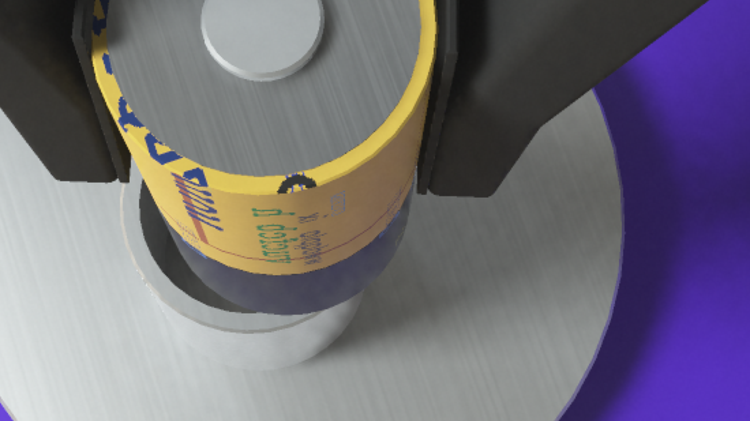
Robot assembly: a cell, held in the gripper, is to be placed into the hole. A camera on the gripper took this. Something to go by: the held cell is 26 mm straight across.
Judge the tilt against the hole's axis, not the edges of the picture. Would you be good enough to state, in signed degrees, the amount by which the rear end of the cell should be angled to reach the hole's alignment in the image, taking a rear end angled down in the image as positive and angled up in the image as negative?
+2°

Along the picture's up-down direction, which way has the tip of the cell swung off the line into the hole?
Downward

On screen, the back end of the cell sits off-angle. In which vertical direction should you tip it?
Down

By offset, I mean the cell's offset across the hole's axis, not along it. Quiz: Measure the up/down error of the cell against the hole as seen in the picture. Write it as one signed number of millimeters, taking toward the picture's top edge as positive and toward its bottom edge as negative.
-4 mm

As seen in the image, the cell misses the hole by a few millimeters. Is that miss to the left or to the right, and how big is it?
To the right, 5 mm

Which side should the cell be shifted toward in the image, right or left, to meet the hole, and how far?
Left, 5 mm

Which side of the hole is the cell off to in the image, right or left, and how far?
Right, 5 mm

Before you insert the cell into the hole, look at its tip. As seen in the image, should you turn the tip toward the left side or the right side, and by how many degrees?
The left side, 2 degrees
